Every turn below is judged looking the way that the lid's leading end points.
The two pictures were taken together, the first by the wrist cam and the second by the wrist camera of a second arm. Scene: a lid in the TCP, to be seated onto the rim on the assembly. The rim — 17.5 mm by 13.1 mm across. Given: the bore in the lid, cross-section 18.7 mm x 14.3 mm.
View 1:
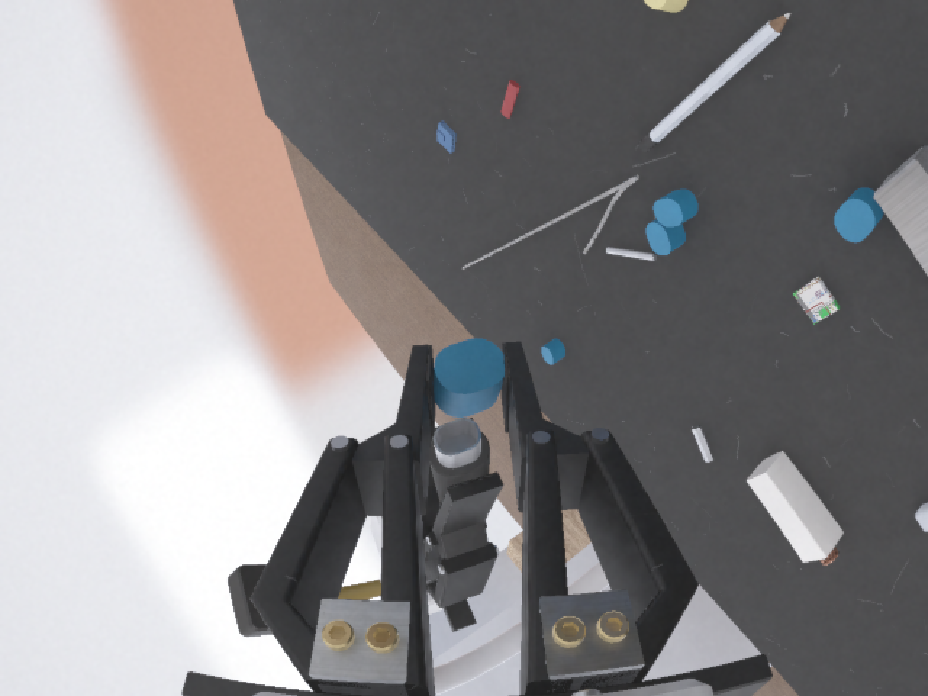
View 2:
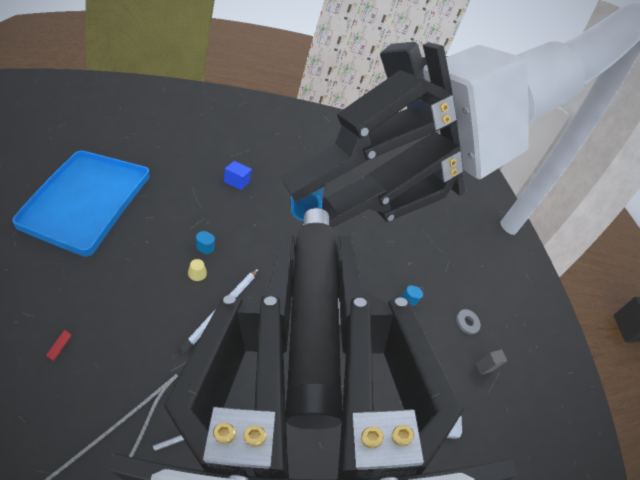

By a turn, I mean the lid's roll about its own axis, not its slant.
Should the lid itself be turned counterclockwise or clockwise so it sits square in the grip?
Clockwise
